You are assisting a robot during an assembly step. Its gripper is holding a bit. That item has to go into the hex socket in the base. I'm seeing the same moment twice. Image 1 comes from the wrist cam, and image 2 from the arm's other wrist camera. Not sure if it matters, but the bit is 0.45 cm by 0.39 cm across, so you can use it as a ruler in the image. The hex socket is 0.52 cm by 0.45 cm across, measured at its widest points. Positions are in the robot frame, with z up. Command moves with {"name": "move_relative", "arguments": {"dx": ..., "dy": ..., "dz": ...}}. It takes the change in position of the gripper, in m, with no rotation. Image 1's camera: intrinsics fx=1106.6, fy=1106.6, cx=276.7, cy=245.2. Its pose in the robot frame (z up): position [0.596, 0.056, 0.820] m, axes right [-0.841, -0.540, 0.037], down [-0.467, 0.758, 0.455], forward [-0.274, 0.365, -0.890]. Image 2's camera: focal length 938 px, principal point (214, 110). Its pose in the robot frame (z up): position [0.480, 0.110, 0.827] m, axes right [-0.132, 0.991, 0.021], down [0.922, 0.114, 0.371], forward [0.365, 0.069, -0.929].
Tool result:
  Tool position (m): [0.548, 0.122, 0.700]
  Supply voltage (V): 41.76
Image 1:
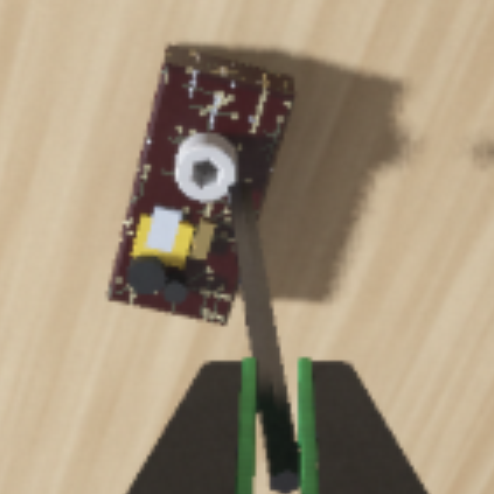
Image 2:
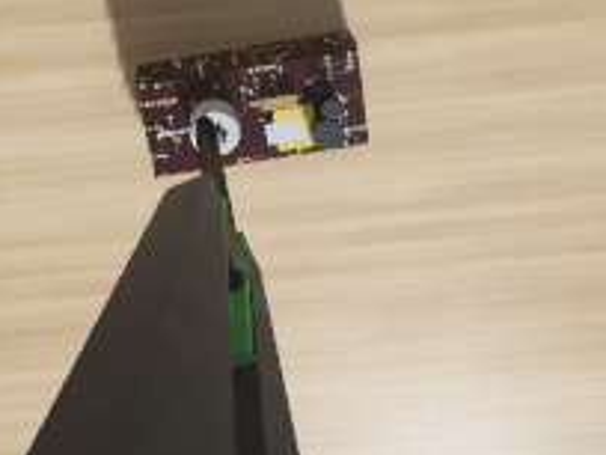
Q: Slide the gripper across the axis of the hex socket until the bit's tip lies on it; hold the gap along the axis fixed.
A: {"name": "move_relative", "arguments": {"dx": 0.005, "dy": 0.003, "dz": 0.000}}
